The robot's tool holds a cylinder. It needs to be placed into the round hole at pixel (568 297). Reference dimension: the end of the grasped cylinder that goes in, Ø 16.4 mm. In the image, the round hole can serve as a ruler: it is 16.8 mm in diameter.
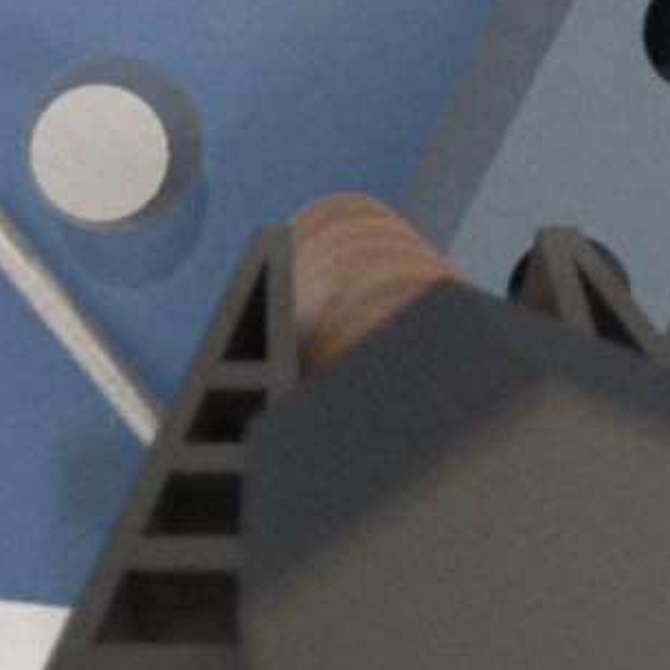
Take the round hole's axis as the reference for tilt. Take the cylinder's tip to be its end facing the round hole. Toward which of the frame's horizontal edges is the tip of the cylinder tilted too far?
Toward the bottom edge
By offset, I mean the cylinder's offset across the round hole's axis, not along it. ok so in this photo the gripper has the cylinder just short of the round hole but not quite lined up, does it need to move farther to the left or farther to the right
farther to the right
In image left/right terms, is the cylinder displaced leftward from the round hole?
Yes
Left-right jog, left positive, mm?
-31 mm
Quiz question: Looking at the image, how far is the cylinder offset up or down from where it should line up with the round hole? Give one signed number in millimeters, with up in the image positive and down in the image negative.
+8 mm
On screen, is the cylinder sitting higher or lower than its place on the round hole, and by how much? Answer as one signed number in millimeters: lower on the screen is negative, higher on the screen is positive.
+8 mm
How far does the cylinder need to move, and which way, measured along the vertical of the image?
8 mm toward the bottom
